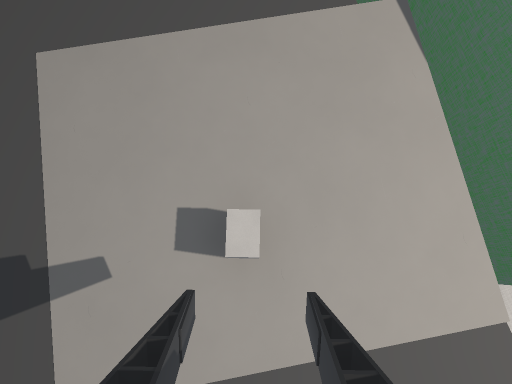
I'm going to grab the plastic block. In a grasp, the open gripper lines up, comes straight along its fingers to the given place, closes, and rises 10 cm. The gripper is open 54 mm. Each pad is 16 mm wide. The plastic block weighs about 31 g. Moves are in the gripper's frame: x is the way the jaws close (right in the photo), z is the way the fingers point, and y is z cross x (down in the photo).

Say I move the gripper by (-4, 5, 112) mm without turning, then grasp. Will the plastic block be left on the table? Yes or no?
No

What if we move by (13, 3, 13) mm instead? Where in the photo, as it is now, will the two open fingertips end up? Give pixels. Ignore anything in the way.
(224, 296) and (327, 297)

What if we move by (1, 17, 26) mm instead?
(205, 307) and (299, 308)

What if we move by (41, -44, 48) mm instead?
(276, 194) and (367, 196)

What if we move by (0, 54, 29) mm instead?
(204, 359) and (294, 361)
